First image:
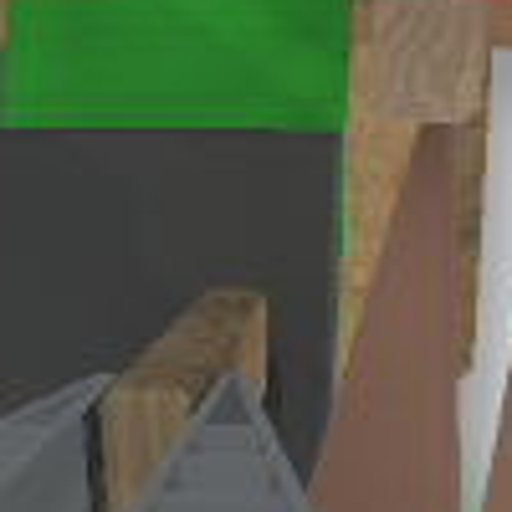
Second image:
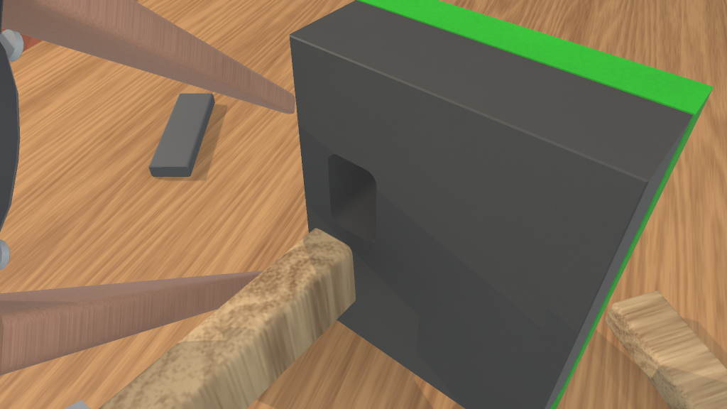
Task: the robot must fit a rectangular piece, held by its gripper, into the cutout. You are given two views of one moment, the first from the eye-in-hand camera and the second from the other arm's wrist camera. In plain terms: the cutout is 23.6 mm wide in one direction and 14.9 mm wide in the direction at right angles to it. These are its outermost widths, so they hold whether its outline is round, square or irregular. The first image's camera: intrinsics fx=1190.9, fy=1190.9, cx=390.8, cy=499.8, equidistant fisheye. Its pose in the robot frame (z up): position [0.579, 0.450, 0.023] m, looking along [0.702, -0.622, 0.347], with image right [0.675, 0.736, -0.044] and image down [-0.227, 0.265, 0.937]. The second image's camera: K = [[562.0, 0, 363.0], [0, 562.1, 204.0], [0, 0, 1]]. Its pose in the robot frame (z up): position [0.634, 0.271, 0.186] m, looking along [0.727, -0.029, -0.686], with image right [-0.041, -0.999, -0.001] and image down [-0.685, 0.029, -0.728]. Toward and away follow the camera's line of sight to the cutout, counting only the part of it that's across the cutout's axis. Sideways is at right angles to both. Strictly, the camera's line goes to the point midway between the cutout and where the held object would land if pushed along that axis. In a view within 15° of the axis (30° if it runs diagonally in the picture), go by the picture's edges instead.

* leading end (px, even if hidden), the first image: x=234, y=343
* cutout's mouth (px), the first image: x=244, y=411
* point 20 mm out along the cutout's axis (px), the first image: x=230, y=440
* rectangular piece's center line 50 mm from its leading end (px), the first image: x=188, y=409
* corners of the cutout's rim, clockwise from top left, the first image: x=209, y=355, x=281, y=357, x=279, y=466, x=209, y=463
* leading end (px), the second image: x=336, y=264
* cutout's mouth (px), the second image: x=352, y=199
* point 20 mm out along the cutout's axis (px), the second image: x=295, y=246
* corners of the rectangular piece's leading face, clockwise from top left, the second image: x=315, y=226, x=351, y=247, x=355, y=300, x=322, y=279
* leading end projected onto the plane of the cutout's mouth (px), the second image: x=356, y=246
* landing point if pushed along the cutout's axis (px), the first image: x=240, y=334
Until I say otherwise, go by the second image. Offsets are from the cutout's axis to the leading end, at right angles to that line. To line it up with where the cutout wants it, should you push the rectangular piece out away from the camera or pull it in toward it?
Pull in
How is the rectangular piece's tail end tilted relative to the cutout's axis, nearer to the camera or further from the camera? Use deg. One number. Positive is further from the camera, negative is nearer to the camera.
1
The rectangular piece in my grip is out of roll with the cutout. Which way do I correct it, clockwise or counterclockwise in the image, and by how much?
Clockwise, by 2°.
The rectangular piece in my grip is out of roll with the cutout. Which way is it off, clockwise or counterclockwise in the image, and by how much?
Counterclockwise, by 2°.
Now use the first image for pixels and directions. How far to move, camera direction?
13.9 mm away from the camera.
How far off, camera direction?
13.9 mm too close to the camera.
